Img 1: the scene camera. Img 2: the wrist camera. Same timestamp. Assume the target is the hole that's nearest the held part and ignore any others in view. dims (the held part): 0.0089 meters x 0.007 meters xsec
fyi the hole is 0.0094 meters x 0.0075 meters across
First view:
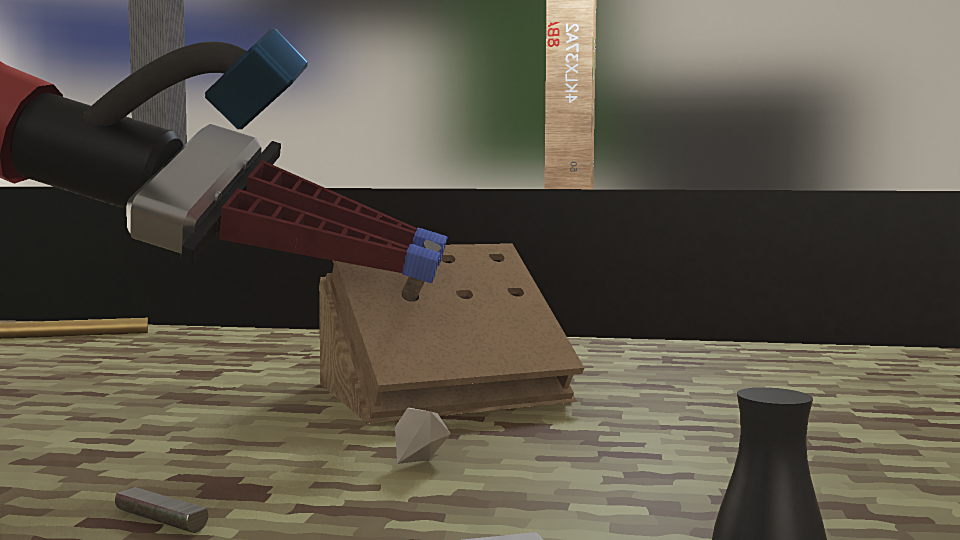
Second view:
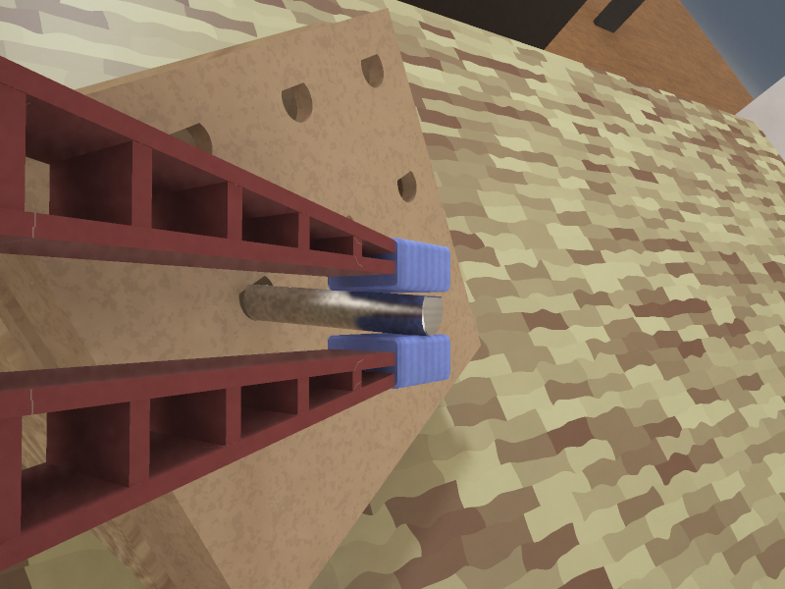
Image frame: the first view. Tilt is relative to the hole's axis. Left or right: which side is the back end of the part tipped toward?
Right

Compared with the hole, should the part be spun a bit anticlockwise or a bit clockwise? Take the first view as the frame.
anticlockwise

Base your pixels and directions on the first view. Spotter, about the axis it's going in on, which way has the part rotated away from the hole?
Clockwise

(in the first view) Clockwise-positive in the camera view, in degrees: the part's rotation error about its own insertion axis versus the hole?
31°

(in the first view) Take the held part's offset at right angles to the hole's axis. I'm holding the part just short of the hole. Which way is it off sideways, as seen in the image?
Left.

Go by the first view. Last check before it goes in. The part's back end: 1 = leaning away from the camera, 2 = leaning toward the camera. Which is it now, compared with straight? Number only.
2

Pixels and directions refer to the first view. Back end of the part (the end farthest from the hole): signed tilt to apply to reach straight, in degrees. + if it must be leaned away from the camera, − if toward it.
5°
